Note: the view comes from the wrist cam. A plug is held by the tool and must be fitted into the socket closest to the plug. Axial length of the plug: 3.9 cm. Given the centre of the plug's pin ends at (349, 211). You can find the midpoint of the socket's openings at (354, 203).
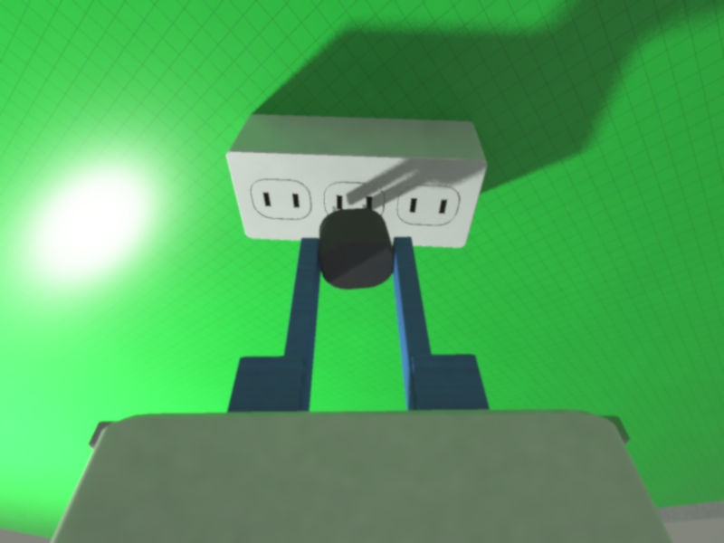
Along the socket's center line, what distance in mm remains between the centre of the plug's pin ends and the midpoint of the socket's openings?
3 mm

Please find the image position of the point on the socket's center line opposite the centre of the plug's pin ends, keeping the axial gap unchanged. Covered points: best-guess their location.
(353, 206)

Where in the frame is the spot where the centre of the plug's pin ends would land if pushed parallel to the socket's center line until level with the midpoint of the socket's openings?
(349, 207)

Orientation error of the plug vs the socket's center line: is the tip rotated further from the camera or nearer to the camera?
further

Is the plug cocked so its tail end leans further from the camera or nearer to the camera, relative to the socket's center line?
nearer

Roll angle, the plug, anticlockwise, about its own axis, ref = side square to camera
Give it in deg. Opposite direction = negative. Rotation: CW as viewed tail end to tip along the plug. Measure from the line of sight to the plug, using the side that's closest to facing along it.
-7.1

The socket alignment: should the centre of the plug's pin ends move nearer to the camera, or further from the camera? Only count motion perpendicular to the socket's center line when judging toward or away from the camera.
nearer

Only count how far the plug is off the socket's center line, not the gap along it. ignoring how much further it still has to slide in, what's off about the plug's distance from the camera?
it's too far

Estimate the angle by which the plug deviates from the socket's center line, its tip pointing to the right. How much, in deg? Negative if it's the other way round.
-8.3

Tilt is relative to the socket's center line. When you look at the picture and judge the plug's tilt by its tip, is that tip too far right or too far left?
The tip is too far left.

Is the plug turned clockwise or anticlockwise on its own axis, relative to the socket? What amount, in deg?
anticlockwise, 1.0 degrees
